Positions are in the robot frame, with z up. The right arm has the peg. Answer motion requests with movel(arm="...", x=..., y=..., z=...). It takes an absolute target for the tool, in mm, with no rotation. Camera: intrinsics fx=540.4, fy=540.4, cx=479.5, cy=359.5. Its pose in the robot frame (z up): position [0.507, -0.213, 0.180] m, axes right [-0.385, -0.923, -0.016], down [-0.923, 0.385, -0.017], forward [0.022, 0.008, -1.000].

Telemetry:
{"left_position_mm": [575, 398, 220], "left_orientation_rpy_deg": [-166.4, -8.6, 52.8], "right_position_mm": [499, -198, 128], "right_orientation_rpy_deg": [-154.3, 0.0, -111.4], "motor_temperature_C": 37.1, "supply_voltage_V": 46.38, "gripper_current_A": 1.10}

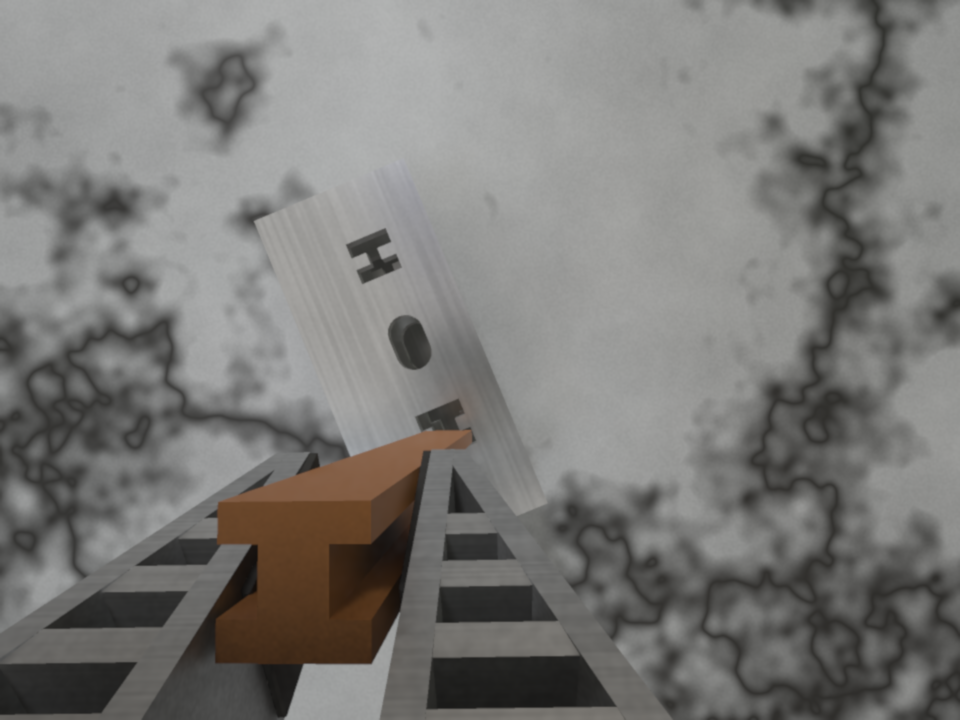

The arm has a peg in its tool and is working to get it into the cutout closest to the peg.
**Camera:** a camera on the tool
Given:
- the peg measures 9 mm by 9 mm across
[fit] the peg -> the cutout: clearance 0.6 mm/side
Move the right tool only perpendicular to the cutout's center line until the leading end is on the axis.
movel(arm="right", x=503, y=-198, z=128)
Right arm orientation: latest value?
[-154.3, 0.0, -111.4]
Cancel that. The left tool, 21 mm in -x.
movel(arm="left", x=554, y=398, z=220)
